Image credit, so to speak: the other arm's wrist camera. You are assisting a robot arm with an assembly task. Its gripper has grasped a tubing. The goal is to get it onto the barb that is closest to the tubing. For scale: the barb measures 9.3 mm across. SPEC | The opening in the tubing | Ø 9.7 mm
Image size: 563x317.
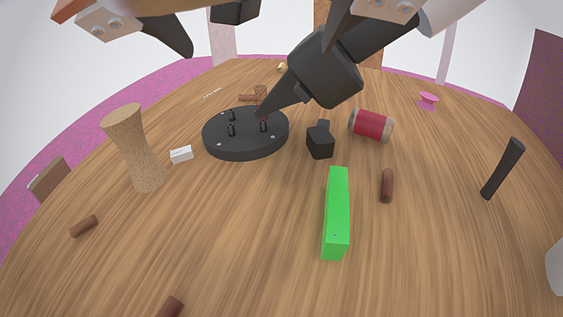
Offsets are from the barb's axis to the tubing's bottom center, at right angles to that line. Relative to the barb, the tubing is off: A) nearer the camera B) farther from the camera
A
